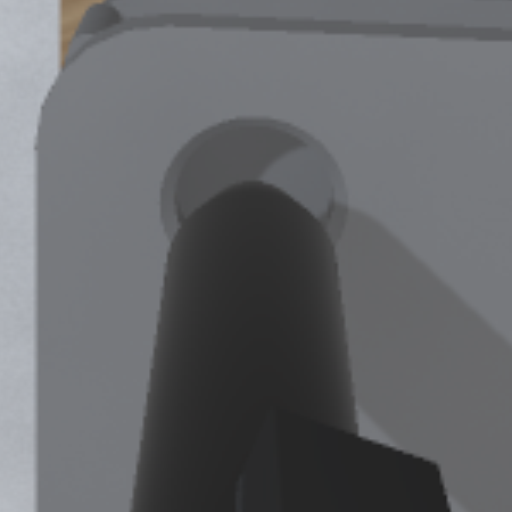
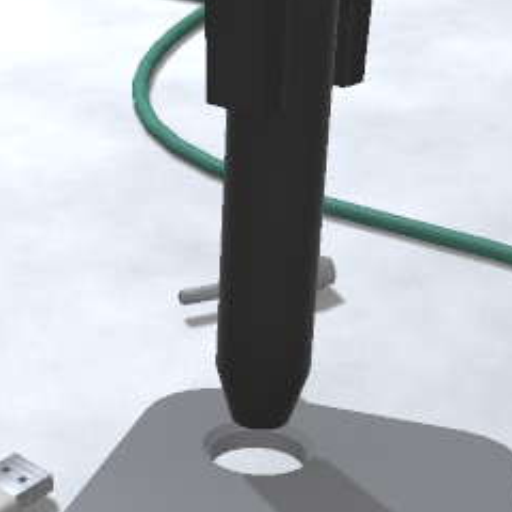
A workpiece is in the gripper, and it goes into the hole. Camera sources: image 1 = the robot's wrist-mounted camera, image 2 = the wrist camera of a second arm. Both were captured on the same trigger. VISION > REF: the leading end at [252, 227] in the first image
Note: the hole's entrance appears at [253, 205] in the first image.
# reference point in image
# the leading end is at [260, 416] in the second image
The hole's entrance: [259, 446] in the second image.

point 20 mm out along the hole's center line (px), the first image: [252, 280]
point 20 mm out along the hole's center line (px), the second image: [264, 354]
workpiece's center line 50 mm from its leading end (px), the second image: [274, 170]
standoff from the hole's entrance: 6.7 mm
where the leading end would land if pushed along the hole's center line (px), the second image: [258, 445]
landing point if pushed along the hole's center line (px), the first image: [252, 204]
